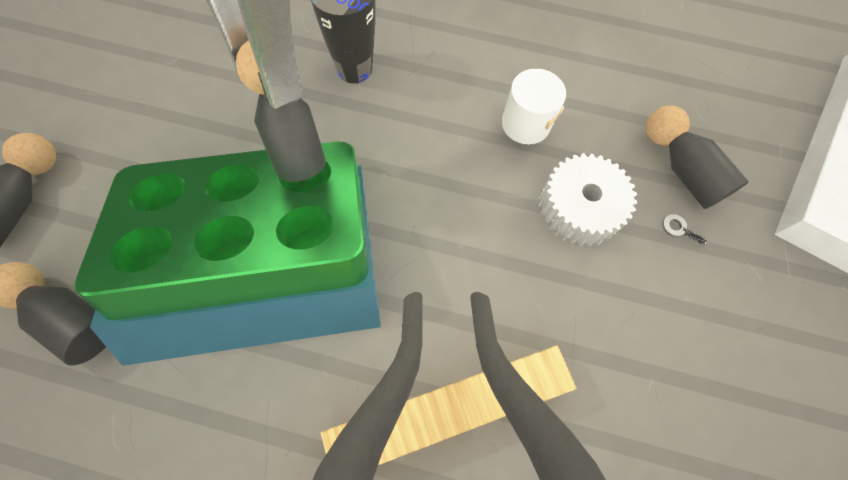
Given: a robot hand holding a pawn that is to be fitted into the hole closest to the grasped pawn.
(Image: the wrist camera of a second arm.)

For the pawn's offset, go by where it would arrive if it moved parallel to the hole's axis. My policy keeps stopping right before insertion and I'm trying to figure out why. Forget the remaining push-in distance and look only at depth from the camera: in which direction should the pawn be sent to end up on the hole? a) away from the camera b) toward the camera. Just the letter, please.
a
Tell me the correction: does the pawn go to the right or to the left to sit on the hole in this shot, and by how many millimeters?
To the right, 1.0 millimeters
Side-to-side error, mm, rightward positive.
-1.0 mm
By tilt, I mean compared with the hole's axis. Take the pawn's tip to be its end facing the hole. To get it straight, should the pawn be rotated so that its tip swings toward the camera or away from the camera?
Away from the camera
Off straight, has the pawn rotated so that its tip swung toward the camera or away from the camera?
Toward the camera
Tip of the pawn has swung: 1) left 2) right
2
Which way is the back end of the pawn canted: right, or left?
It's canted left.
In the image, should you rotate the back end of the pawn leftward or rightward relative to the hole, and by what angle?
Rightward, 3°
